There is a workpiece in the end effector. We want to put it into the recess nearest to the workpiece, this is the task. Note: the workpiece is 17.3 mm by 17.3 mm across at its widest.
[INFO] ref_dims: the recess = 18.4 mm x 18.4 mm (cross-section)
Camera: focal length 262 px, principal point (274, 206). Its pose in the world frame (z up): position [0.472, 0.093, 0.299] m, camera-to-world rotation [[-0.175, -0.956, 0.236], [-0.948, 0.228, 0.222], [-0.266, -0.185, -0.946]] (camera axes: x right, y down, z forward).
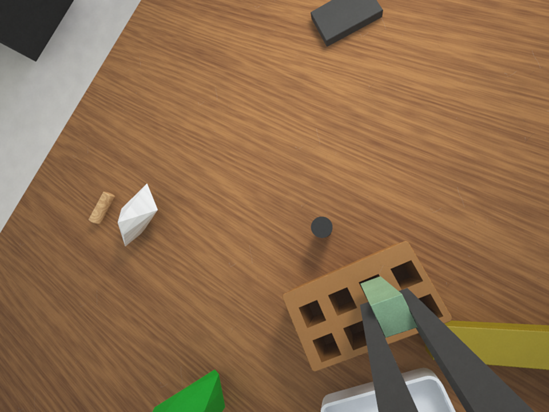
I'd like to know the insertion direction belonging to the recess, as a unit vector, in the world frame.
[0.00, 0.00, -1.00]
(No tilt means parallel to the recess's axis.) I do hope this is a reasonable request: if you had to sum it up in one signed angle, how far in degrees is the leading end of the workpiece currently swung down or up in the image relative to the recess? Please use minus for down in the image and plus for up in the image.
+2.6°
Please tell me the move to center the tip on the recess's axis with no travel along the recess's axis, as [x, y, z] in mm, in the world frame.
[0.4, 0.2, 0.0]
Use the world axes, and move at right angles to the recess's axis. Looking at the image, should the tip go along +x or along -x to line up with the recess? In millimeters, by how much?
+x, 0.4 mm
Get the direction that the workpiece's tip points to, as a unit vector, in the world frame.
[0.05, 0.01, -1.00]
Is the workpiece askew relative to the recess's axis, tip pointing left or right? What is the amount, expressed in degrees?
Left, 1.1°
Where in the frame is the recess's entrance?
(373, 288)
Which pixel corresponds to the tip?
(375, 290)
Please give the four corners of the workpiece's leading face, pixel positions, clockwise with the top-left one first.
(360, 283), (380, 276), (390, 296), (369, 304)
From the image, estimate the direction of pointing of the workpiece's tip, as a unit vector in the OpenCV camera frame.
[0.25, 0.14, 0.96]
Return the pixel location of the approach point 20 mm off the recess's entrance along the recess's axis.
(376, 291)
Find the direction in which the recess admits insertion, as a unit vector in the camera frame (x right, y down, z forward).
[0.27, 0.19, 0.95]
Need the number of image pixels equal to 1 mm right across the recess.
1.2
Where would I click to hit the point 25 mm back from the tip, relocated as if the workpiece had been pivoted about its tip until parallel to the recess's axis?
(378, 294)
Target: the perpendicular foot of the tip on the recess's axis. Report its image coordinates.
(374, 289)
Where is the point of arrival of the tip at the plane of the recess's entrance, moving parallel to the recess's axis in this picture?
(374, 288)
